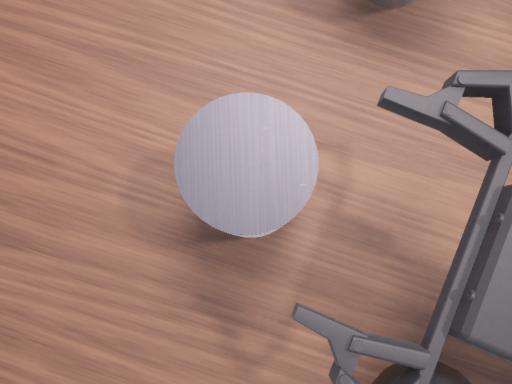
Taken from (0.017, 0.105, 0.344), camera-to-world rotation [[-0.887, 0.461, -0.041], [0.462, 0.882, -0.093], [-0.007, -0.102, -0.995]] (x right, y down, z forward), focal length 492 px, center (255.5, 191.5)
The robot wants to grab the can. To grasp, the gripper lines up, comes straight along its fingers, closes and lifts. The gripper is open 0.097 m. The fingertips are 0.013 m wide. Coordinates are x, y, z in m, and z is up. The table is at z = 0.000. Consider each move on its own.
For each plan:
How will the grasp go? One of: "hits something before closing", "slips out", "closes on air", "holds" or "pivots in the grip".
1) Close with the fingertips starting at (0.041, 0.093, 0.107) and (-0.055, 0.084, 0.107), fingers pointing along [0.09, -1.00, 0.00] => slips out
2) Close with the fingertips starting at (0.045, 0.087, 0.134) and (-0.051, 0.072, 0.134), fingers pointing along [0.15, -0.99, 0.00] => closes on air
